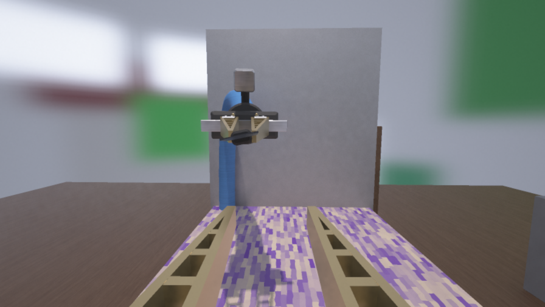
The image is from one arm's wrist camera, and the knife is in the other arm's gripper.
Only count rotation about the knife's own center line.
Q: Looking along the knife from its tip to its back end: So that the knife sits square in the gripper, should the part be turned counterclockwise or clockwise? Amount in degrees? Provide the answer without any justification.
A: Clockwise, 12°

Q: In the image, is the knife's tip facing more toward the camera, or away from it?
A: Toward

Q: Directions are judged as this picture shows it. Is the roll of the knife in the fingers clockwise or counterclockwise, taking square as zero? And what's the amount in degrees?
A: Counterclockwise, 12°

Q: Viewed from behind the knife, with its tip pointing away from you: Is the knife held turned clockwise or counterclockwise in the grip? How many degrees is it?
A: Clockwise, 12°
